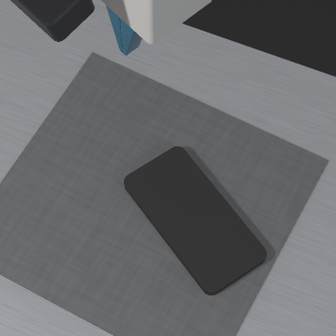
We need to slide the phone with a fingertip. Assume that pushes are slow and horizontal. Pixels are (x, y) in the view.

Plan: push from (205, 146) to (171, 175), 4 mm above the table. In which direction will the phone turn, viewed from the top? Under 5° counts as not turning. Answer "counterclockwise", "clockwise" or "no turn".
counterclockwise
